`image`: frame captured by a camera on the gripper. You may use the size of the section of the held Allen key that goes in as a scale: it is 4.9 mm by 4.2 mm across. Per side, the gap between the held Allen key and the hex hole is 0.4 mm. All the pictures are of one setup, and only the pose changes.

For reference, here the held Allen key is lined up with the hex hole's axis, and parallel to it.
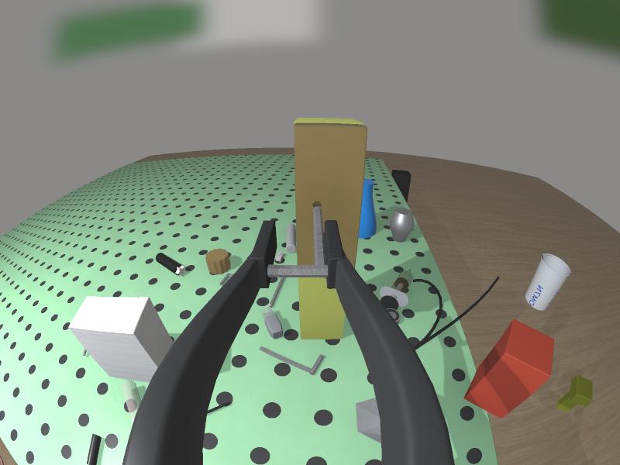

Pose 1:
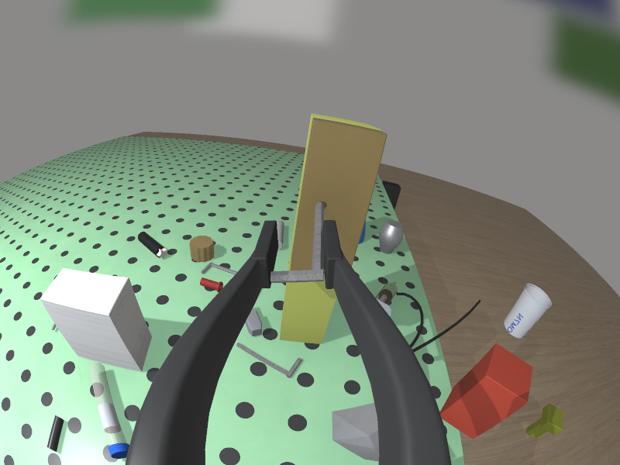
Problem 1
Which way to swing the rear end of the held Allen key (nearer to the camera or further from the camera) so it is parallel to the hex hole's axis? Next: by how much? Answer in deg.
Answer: nearer, 4°
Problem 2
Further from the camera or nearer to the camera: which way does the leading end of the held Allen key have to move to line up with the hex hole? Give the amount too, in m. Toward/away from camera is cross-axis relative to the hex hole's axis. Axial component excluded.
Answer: further, 0.001 m
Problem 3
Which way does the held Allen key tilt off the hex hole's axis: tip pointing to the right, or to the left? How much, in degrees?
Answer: right, 3°
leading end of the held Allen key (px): (319,205)
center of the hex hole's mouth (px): (322,205)
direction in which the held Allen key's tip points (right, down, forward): [0.05, -0.56, 0.83]

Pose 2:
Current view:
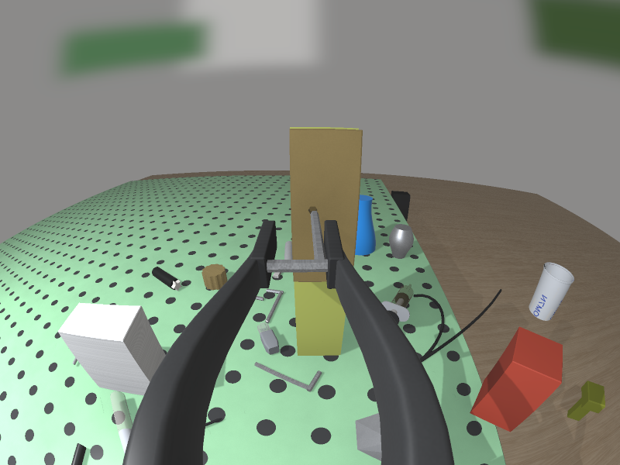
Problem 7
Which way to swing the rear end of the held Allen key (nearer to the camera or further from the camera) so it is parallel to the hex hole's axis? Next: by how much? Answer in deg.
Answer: 0°
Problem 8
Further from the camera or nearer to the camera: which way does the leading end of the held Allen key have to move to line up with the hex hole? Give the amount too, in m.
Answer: nearer, 0.001 m
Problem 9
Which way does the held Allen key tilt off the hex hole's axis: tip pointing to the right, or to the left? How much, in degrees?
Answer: left, 2°
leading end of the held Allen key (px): (314,213)
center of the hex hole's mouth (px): (312,210)
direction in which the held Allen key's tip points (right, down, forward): [-0.03, -0.40, 0.91]

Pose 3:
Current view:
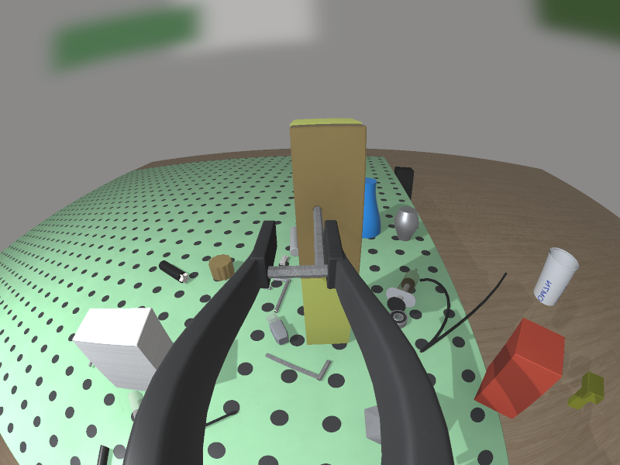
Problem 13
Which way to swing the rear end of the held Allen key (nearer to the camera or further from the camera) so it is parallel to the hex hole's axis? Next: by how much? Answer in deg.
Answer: 0°
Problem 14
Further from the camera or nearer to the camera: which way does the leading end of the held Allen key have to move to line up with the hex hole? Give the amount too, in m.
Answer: 0.000 m
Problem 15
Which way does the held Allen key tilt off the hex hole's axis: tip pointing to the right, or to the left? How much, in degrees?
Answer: 0°
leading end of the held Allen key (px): (317,209)
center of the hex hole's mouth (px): (317,209)
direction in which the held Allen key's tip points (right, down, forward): [0.00, -0.49, 0.87]

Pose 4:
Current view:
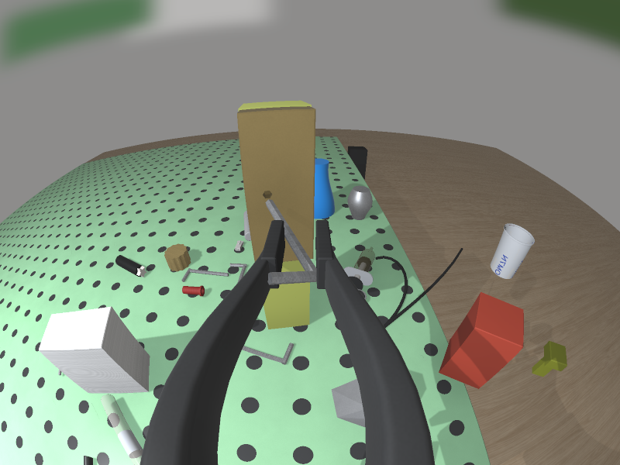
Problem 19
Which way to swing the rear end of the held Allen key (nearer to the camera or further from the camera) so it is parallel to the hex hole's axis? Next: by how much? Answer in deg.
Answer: nearer, 7°
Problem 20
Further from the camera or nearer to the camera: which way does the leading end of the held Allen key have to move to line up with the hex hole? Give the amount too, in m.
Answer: nearer, 0.003 m
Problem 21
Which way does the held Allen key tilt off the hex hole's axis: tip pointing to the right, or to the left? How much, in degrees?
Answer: left, 16°
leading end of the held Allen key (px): (269,202)
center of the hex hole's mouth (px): (267,194)
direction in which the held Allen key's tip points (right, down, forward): [-0.43, -0.60, 0.67]
